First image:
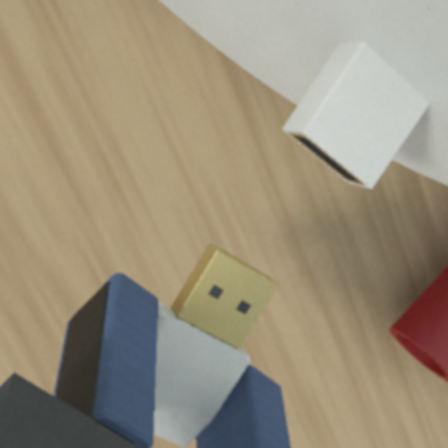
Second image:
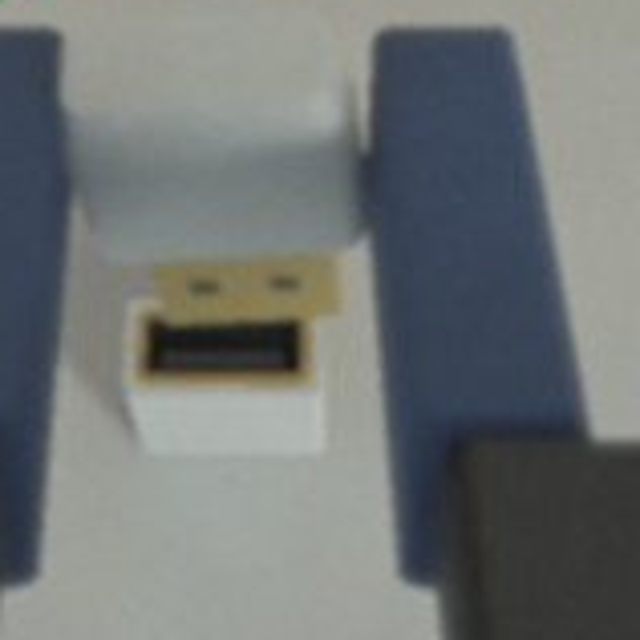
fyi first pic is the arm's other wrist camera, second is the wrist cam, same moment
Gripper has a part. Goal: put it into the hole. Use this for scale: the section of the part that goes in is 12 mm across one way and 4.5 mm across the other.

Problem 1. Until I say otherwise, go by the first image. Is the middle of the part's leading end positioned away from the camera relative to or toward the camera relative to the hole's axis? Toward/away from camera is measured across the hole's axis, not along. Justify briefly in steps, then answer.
The first image: tip at [245, 263], hole at [326, 158]
The second image: tip at [254, 291], hole at [222, 346]
Let g be the gap along the axis, d the offset away from the first image's camera, and s the offset to the right in the first image
s ≈ -1.5 mm
In the first image it looks 19.4 mm out along the axis: 0.98 g + 0.19 d = 19.4
In the second image it looks 3.3 mm out along the axis: 0.35 g + 0.9 d - 0.26 s = 3.3
Solving: g = 20.7 mm, d = -4.8 mm
So: toward

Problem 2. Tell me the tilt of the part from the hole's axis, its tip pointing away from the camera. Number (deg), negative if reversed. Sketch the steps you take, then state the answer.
If it were straight, the part would be seen about 88° from end-on
It's seen about 94° from end-on
Its tail end leans 94 - 88 = 6° away from the camera, so its tip points toward the camera
So: -6

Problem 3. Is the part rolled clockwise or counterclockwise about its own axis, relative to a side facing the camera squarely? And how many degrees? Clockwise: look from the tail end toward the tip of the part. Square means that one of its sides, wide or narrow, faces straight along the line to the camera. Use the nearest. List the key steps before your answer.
Across its tip, its midline runs from [213, 245] to [275, 281]
Square to the camera, that would run from [211, 243] to [278, 284]
So it's rolled about 24° clockwise
So: 24° clockwise

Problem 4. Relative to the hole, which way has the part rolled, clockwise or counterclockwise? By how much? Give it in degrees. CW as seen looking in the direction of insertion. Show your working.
Across its tip, its midline runs from [213, 245] to [275, 281]
Matched to the hole, that would run from [213, 245] to [275, 280]
So it's rolled about 1° counterclockwise
So: 1° counterclockwise

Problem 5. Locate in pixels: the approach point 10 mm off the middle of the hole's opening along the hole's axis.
[290, 212]

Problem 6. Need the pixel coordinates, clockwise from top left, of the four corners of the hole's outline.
[292, 135], [305, 137], [361, 182], [346, 178]

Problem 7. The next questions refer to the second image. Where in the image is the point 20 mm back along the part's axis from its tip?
[216, 148]

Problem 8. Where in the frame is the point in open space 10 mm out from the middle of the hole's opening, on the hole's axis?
[215, 299]

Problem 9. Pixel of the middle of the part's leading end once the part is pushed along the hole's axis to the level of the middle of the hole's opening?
[265, 390]

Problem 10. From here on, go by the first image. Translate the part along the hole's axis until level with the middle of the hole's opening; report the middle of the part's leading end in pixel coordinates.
[322, 148]

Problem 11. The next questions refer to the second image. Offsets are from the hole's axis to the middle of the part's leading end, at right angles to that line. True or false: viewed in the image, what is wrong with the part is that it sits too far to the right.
True

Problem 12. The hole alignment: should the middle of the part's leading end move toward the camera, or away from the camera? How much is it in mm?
4.0 mm away

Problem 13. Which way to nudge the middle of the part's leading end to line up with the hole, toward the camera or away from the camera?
away
